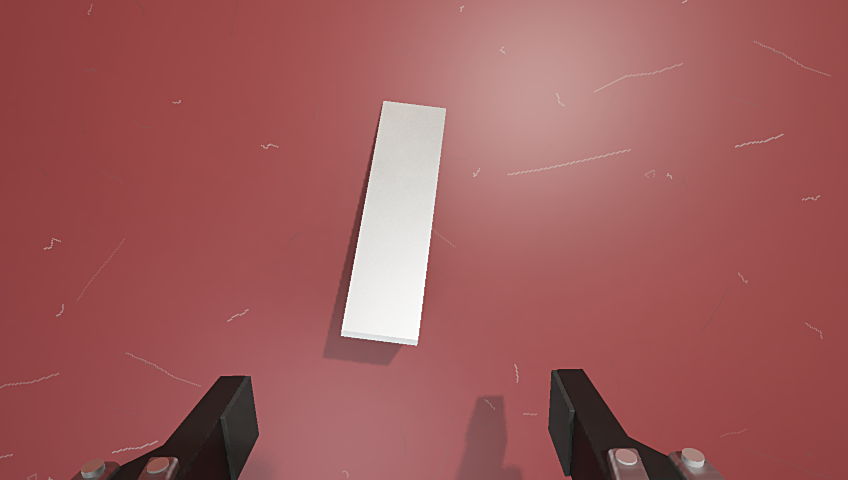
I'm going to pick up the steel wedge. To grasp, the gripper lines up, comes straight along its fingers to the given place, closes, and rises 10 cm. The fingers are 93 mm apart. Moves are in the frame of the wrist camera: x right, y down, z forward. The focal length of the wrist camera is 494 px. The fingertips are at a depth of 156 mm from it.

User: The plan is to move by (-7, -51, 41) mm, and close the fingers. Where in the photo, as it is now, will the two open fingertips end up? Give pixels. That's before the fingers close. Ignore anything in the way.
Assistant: (273, 244) and (506, 238)

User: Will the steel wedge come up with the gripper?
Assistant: Yes.
